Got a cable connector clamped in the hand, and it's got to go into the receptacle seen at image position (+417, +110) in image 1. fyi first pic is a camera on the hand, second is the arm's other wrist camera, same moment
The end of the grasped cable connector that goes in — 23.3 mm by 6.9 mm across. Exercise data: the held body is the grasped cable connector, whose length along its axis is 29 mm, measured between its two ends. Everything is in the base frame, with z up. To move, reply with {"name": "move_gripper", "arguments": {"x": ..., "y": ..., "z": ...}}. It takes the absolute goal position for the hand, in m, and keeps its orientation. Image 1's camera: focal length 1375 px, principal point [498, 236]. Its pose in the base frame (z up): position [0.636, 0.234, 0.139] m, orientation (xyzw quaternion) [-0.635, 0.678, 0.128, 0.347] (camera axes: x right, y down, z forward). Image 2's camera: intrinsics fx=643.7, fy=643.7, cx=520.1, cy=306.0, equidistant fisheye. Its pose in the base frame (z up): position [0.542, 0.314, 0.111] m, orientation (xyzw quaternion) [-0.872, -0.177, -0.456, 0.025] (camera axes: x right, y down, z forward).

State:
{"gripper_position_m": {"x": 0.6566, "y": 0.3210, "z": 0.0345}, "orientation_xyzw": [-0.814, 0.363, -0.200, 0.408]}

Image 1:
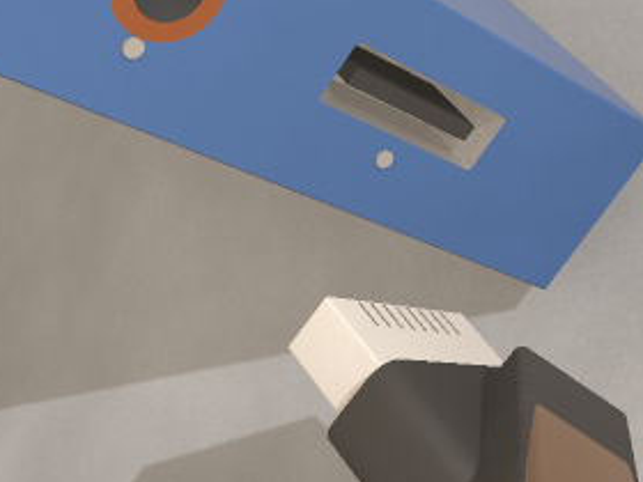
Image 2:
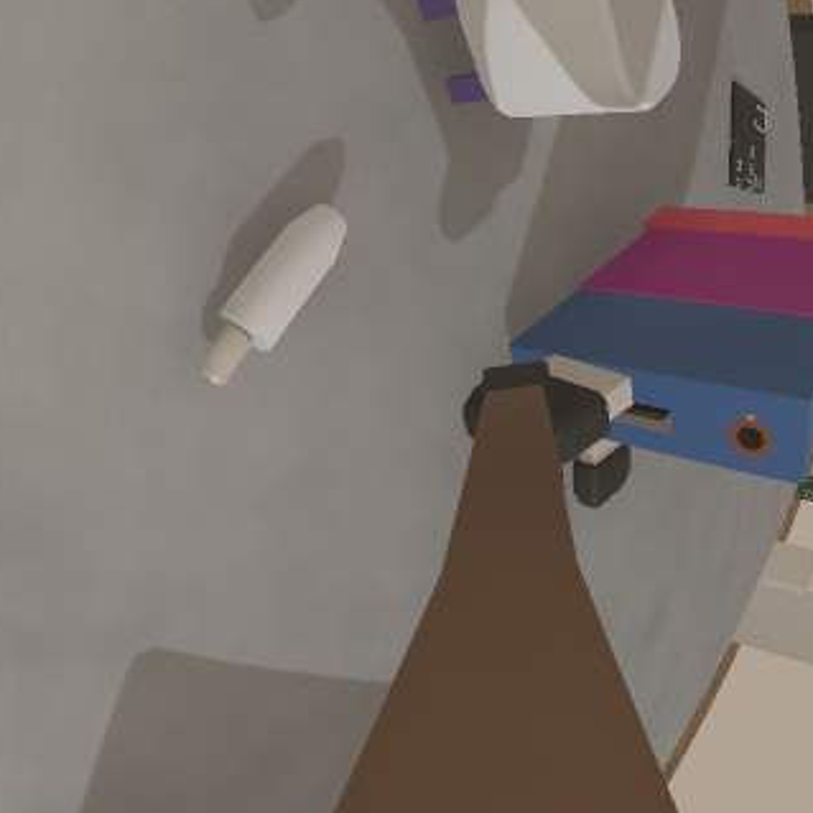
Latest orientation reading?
[-0.814, 0.363, -0.200, 0.408]
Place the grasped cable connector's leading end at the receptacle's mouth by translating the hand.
{"name": "move_gripper", "arguments": {"x": 0.6803, "y": 0.3175, "z": 0.0348}}
